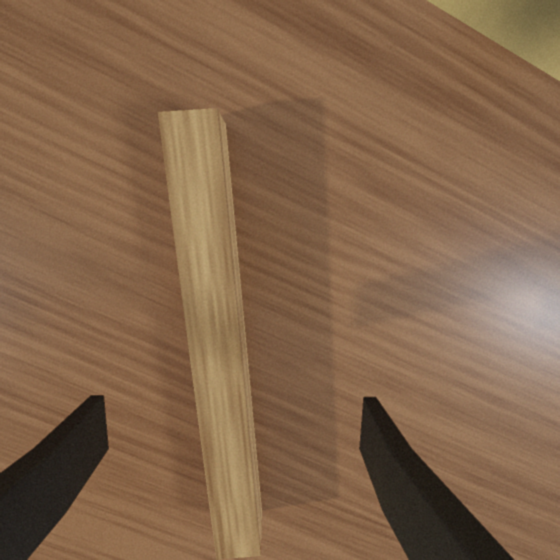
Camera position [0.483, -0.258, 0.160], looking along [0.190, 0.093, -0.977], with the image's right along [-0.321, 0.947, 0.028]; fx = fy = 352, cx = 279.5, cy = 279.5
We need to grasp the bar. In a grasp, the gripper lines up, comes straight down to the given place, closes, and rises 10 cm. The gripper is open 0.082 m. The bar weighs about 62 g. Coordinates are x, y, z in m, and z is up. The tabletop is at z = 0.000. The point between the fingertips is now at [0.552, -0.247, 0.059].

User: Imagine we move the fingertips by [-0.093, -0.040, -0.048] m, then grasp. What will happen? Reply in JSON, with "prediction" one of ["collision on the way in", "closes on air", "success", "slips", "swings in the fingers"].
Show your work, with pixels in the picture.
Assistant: Open fingertips: [113, 118] and [322, 124]
Their height above the table: 0.011 m
Way in: clear.
The fingers overlap it by 0.014 m from their tips.
Width at the pads: 0.020 m
Once gripped, the pads press on it head-on.
Weight: about 62 g
Center of mass: [220, 353], 0.095 m horizontally from the middle of where it's gripped
The pads can hold that.
Answer: {"prediction": "success"}

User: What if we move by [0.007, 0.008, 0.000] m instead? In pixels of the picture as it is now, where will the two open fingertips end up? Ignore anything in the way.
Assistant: [126, 447] and [375, 447]

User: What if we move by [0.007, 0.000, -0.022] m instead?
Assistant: [128, 404] and [339, 405]

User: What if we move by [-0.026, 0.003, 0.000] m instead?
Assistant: [134, 353] and [399, 355]

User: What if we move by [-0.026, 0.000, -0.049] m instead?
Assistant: [170, 304] and [354, 306]
